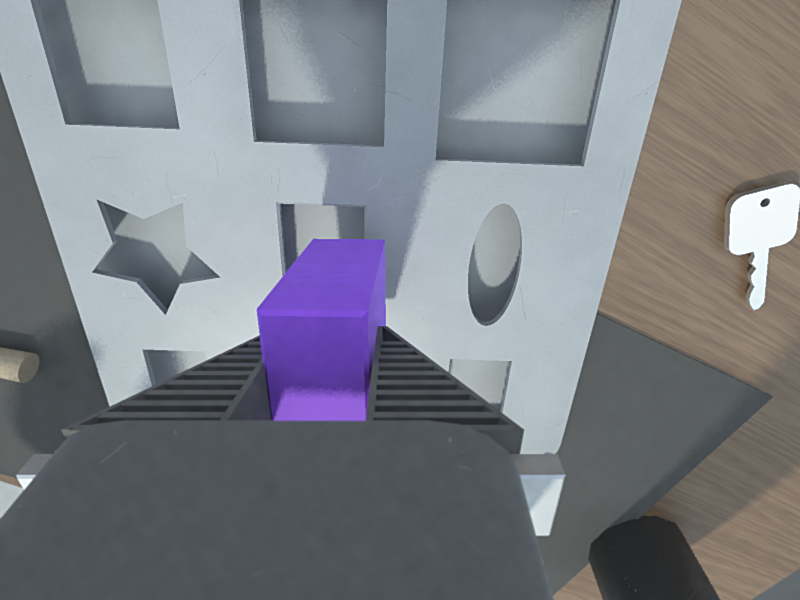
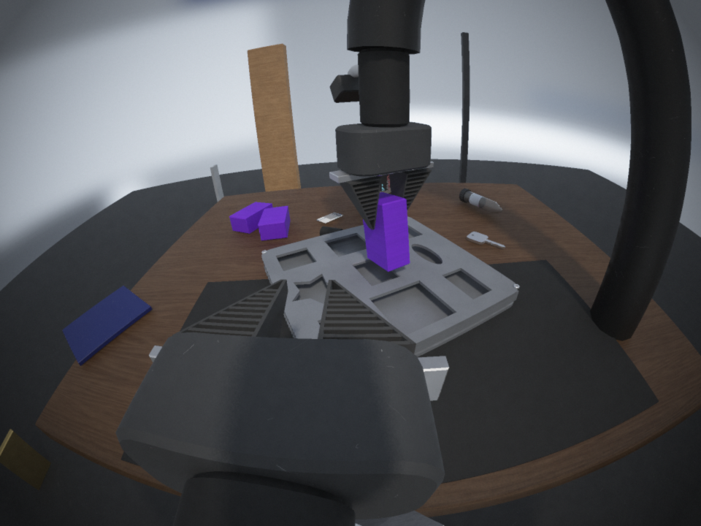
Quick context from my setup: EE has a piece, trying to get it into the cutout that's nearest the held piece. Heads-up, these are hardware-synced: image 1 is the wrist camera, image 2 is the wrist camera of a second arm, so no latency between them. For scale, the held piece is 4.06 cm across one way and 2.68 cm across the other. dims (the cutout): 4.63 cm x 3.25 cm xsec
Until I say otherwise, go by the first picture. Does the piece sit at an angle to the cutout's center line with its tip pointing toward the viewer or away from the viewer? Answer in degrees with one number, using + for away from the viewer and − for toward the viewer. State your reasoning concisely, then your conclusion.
If it were straight, the piece would be seen about 27° from end-on
It's seen about 22° from end-on
Its rear end leans 27 - 22 = 5° toward the viewer, so its tip points away from the viewer
So: 5
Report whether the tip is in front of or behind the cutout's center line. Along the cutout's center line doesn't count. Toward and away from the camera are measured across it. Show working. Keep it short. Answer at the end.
The first picture: tip at x=351, y=289, cutout at x=323, y=262
The second picture: tip at x=388, y=261, cutout at x=375, y=269
Let g be the gap along the axis, d the offset away from the first picture's camera, and s the offset to the right in the first picture
s ≈ 13.4 mm
In the first picture it looks 5.9 mm out along the axis: 0.43 g + 0.9 d - 0.07 s = 5.9
In the second picture it looks 8.5 mm out along the axis: 0.84 g - 0.53 d + 0.12 s = 8.5
Solving: g = 10.0 mm, d = 2.8 mm
So: behind
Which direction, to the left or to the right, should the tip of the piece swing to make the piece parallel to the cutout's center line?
left
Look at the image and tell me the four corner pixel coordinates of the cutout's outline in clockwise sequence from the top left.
x=278, y=204, x=364, y=207, x=364, y=313, x=287, y=310
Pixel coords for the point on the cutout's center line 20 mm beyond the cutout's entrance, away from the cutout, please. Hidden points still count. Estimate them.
x=315, y=284
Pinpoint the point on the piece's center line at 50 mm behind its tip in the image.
x=329, y=349
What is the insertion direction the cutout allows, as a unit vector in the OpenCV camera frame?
[0.01, -0.47, 0.88]
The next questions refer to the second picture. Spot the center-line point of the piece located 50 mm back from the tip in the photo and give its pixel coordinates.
x=384, y=216
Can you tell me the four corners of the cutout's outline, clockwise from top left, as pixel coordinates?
x=352, y=264, x=377, y=256, x=399, y=275, x=372, y=285
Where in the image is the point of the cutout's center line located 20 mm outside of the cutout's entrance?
x=374, y=253
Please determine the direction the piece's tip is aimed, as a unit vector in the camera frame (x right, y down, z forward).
[0.13, 0.89, 0.45]
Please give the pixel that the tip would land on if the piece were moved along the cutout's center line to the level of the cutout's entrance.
x=388, y=269
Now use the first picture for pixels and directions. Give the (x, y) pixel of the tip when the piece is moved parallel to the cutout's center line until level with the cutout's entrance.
x=353, y=278
